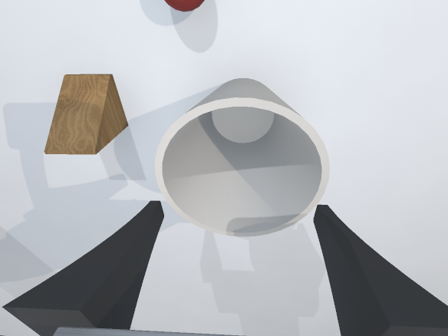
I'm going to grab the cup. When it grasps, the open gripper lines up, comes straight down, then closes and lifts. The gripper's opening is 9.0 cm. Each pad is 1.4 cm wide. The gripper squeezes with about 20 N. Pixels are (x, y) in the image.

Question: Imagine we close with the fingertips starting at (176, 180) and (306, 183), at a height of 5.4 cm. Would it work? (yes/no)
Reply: yes
